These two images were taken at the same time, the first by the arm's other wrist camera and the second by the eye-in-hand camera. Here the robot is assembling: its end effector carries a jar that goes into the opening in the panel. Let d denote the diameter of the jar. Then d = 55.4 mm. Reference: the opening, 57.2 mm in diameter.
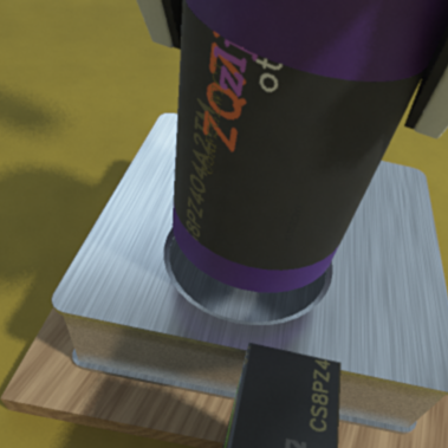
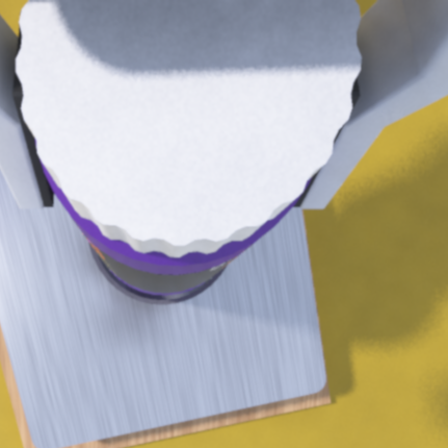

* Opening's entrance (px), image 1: (250, 254)
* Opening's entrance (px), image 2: (162, 227)
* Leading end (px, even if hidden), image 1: (255, 230)
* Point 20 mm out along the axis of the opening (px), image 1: (258, 212)
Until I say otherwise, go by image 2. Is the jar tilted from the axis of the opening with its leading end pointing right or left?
Right
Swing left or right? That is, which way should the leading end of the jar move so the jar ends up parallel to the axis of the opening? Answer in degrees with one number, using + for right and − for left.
-2
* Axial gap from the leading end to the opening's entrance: 11.7 mm
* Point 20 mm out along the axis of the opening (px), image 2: (166, 214)
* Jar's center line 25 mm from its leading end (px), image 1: (270, 170)
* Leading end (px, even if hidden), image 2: (164, 219)
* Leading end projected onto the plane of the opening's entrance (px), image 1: (250, 254)
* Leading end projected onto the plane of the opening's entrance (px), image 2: (162, 227)
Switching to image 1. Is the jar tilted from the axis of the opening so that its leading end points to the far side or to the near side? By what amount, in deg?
Far side, 1°
